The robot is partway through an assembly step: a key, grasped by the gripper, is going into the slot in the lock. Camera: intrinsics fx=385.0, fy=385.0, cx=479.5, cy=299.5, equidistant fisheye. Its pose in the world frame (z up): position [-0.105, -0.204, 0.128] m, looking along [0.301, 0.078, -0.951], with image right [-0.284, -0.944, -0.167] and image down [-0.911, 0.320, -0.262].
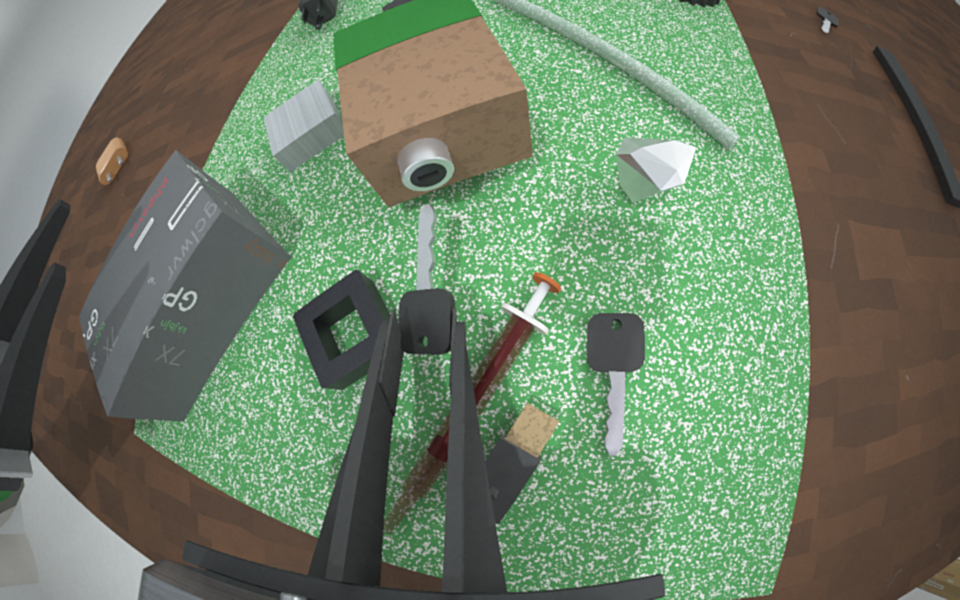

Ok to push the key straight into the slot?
Not yet. Tilt the key's tail end 16.7° right and 11.0° closer to the camera, pivoting on its leading end. Roll it 21.1° clockwise, as seen from its tail end. Shift the key 2.6 mm right and 8.6 mm closer to the camera. Then push it straight in.
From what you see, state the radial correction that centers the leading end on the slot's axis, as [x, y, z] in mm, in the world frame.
[0.0, -3.7, 8.2]
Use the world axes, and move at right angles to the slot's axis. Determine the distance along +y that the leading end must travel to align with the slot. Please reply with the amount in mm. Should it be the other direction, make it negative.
-3.7
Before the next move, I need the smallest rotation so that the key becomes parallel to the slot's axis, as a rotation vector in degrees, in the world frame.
[0, 8, 18]
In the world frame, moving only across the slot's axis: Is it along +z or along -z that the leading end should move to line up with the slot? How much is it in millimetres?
+z, 8.2 mm
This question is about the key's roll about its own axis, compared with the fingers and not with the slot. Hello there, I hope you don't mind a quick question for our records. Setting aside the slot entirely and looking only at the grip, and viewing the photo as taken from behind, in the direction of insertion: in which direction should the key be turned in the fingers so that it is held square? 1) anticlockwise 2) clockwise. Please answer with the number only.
2
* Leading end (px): (428, 205)
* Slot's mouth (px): (428, 175)
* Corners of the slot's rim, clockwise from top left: (417, 177), (437, 169), (439, 174), (419, 181)
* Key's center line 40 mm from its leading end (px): (425, 325)
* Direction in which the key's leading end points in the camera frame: [0.00, -0.99, 0.12]
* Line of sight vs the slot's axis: 52.6°
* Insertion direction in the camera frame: [-0.28, -0.91, 0.30]
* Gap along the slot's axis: 5.6 mm
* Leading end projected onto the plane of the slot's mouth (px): (425, 192)
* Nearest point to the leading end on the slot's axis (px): (432, 188)
